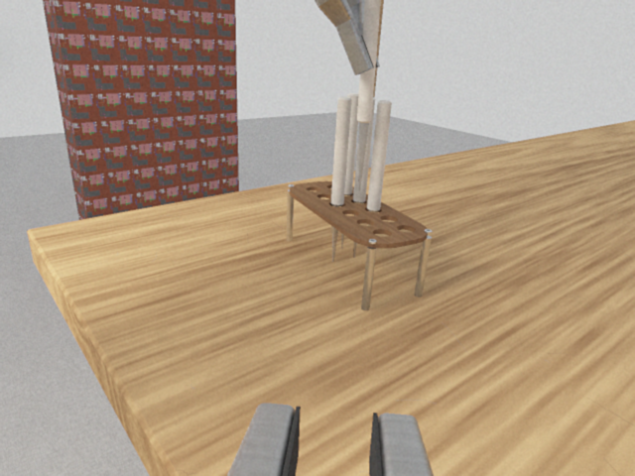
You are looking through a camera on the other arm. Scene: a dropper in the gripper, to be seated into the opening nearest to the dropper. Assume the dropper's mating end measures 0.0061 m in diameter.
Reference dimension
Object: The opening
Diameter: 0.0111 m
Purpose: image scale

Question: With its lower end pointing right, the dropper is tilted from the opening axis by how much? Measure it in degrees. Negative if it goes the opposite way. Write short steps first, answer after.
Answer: Lower end at (359, 190)
50 mm back along its center line: (365, 109)
If it were straight, that would be at (366, 109)
The difference has a component of 1.6 px left
At about 1.72 px/mm, that's 1.6 / 1.72 = 0.9 mm
Its top leans asin(0.9 / 50) = 1° that way, so its lower end points right
Final answer: 1
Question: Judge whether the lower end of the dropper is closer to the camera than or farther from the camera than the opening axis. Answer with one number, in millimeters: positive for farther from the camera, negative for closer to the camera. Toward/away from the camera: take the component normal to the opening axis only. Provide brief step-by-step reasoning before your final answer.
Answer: Lower end at (359, 190), opening at (350, 213)
Gap along the axis ≈ 14.4 mm
Pushed straight in, it lands at (357, 212)
Its miss has a component of 1.3 px farther from the camera
Scale that way ≈ 0.54 px/mm
Offset = 1.3 / 0.54 = 2.4 mm
Final answer: 2.4
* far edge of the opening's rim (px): (351, 210)
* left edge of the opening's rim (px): (342, 212)
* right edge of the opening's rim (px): (359, 213)
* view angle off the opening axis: 70°
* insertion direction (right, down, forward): [-0.05, 0.91, 0.40]
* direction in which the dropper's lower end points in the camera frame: [-0.03, 0.91, 0.40]
